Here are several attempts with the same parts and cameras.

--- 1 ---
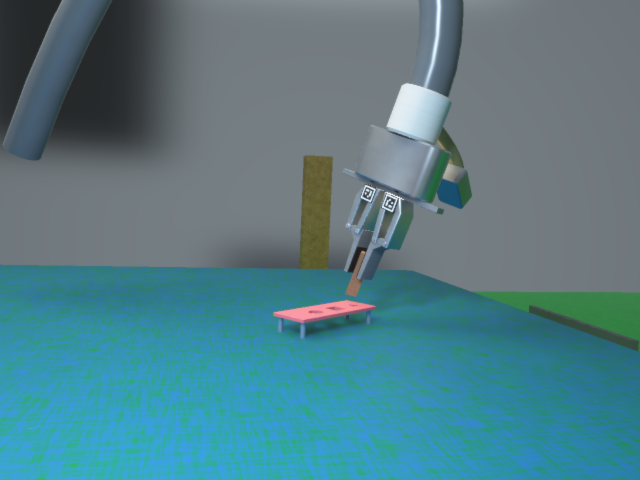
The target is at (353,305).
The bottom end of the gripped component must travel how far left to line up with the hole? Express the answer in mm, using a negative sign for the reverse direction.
-5
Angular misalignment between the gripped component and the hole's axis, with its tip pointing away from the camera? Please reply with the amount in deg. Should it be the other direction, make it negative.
6

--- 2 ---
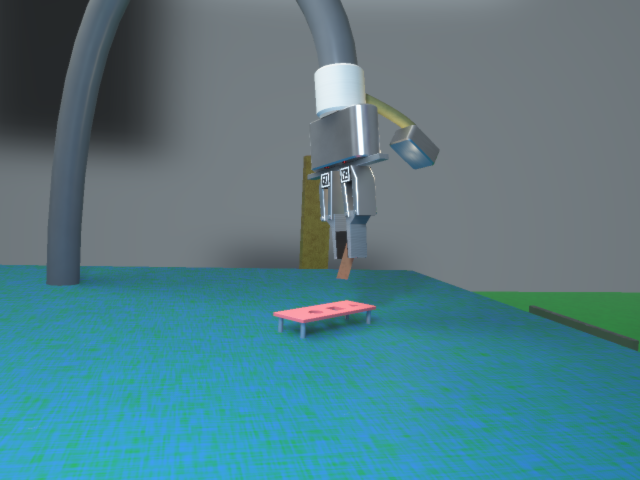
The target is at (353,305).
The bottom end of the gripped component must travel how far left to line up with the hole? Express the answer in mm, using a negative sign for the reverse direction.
-16
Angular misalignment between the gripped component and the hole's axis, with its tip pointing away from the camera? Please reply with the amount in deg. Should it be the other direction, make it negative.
11

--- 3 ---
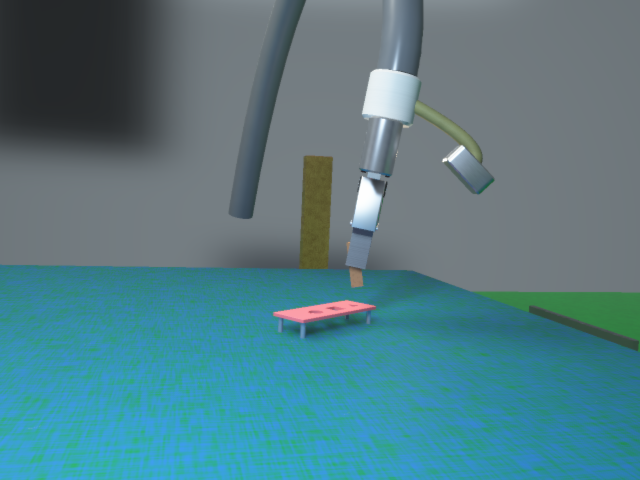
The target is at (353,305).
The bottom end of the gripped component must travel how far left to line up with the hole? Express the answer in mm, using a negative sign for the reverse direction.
2
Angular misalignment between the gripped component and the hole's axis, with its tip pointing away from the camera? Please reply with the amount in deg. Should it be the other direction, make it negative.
-2

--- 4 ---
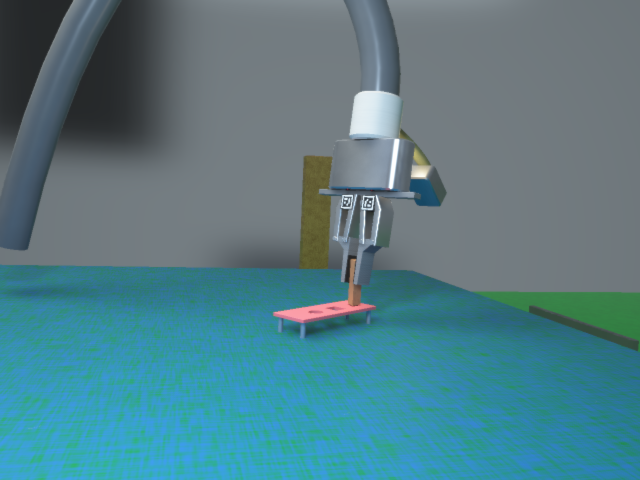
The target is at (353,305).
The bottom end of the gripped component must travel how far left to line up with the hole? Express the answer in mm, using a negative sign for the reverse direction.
0
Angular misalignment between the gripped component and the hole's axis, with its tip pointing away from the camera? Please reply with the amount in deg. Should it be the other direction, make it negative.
0

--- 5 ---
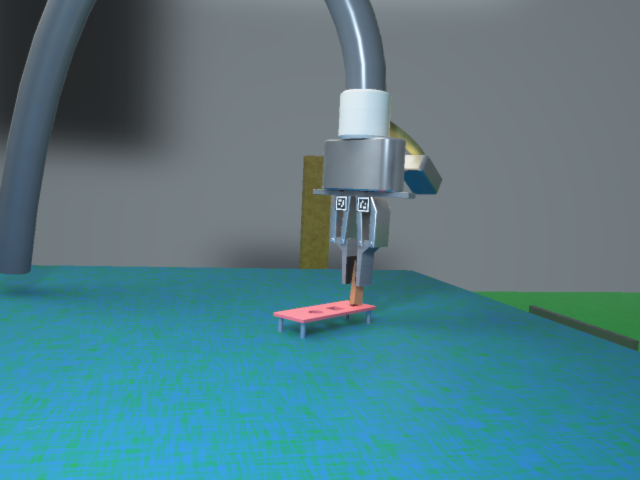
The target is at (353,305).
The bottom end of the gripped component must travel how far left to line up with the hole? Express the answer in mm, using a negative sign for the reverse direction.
2
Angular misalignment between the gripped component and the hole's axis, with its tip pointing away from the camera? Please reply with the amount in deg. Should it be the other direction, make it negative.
-16
